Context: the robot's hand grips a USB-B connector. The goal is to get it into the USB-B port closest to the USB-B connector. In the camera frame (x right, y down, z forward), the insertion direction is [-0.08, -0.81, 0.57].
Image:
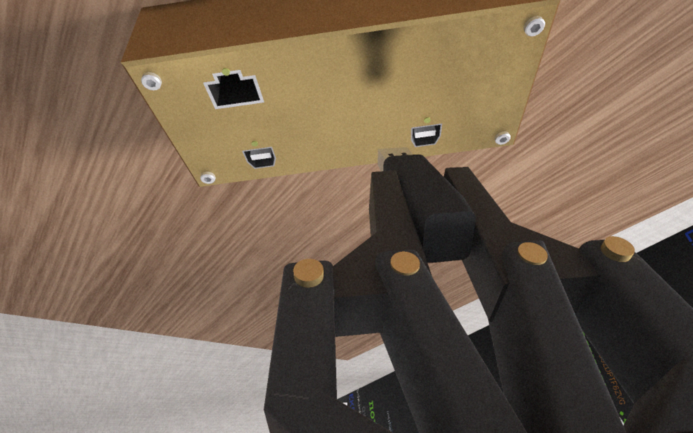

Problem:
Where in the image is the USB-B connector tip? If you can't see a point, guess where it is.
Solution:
[391, 160]

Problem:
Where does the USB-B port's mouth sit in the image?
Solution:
[425, 135]

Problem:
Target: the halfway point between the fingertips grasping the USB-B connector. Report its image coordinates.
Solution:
[417, 189]

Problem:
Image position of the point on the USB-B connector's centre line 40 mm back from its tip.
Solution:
[442, 230]

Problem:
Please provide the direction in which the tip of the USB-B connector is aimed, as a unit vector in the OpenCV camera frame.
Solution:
[-0.14, -0.45, 0.88]

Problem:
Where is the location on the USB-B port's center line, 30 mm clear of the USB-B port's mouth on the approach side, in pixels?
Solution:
[446, 211]

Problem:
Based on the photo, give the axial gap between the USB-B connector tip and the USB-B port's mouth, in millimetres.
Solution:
18.2 mm

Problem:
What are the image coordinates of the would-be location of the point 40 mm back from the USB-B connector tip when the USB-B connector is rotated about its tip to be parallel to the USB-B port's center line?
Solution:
[418, 295]

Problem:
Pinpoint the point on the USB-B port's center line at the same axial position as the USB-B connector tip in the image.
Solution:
[437, 179]

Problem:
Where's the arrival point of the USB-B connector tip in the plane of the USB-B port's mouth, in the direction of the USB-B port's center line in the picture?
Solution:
[382, 115]

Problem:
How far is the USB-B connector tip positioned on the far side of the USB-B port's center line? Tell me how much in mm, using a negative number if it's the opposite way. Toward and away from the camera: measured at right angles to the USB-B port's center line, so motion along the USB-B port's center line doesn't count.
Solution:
-13.1

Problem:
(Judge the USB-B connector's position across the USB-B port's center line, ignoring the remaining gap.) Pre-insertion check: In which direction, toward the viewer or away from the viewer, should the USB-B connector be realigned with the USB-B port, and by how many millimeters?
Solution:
Away from the viewer, 13.1 mm

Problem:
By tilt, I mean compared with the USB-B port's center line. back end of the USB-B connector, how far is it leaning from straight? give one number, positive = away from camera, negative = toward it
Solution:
-26°

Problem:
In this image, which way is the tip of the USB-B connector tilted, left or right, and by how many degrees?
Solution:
Left, 11 degrees

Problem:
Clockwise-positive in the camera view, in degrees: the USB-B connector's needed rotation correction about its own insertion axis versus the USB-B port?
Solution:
-8°

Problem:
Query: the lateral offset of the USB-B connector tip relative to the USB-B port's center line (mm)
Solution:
17.3 mm

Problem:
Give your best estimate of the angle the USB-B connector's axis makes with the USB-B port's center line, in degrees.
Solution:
28°
